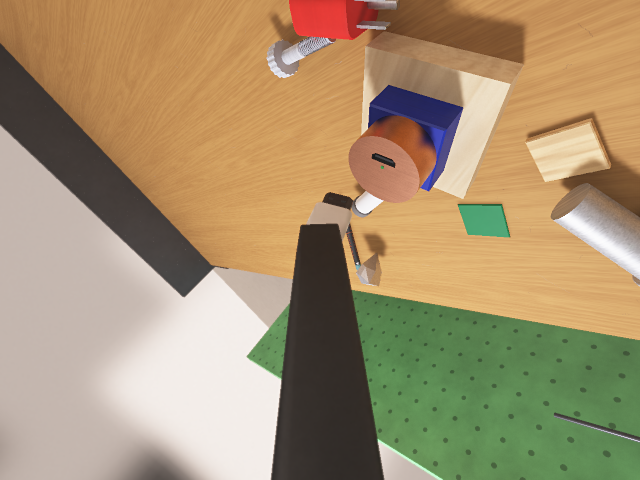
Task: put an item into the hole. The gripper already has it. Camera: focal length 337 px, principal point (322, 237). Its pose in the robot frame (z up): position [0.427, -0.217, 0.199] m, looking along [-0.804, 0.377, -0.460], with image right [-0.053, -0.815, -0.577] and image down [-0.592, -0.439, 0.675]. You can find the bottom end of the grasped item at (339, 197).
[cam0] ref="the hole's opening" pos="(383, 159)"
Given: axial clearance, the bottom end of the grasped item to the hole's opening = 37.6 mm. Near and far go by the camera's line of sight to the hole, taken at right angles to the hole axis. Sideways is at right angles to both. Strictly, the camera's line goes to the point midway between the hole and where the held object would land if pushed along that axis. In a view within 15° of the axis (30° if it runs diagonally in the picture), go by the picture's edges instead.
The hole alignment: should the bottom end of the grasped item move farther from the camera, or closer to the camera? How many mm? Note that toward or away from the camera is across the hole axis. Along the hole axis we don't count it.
0 mm
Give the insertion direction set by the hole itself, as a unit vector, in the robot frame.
[0.00, 0.00, -1.00]
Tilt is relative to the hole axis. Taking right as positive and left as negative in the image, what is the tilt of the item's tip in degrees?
-14°
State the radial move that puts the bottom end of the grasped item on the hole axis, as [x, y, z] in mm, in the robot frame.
[-2.2, -3.6, 0.0]
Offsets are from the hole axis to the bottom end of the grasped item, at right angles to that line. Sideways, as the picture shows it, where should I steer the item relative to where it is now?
Further right
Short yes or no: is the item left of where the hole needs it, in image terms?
Yes
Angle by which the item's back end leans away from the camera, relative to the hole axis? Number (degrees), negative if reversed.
-10
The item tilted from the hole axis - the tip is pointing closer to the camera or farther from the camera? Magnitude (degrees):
10° farther
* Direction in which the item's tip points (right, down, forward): [0.32, -0.75, 0.58]
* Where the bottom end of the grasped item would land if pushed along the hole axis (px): (377, 154)
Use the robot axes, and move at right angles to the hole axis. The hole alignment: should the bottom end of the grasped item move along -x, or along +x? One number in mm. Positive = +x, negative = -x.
-2
